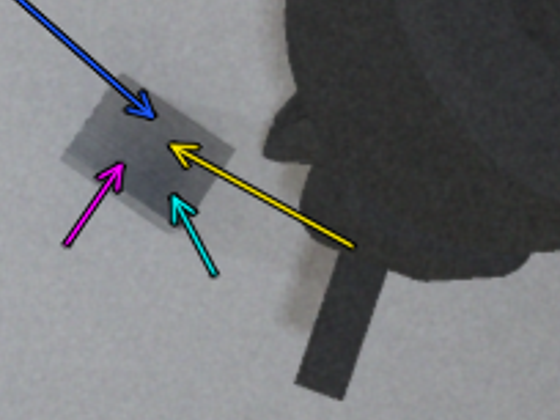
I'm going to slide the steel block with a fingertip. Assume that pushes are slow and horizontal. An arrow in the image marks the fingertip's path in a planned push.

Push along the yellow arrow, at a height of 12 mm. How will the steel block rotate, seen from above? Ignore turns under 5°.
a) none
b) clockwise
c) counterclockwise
c
